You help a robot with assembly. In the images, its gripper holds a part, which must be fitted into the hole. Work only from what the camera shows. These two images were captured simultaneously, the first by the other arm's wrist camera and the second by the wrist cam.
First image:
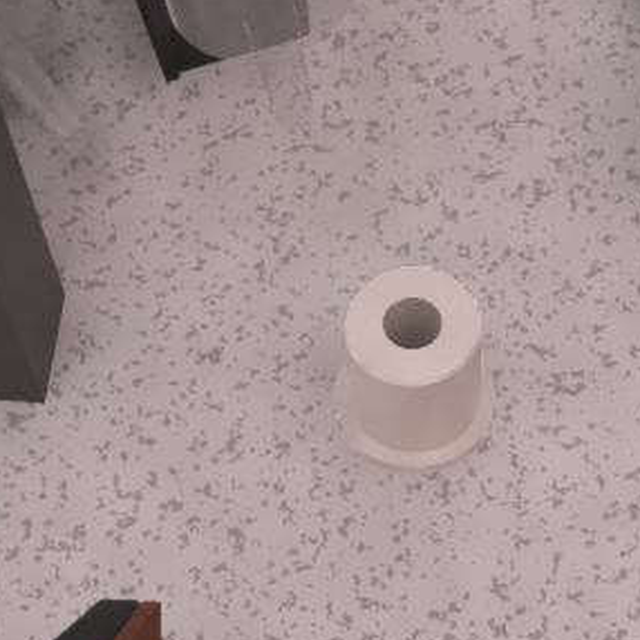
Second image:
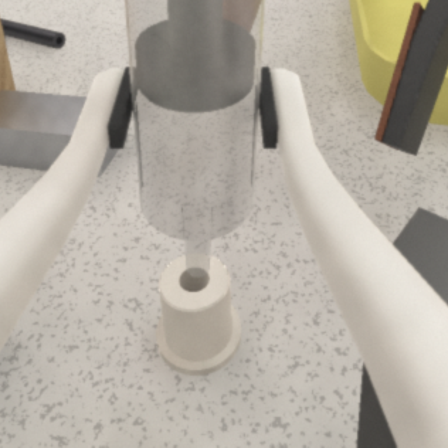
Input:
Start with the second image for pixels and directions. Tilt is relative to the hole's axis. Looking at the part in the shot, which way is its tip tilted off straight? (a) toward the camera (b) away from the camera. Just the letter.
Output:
b

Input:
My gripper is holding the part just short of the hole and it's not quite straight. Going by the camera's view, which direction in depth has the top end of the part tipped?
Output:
Toward the camera

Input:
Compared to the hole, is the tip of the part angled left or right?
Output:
Left.

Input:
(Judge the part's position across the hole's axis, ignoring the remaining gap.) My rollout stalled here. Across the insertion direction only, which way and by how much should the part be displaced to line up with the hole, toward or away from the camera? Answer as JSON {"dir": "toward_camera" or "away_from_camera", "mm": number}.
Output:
{"dir": "away_from_camera", "mm": 17}

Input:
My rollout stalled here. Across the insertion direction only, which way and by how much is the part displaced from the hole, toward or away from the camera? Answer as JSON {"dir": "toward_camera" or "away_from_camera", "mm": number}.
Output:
{"dir": "toward_camera", "mm": 17}

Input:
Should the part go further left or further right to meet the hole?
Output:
left
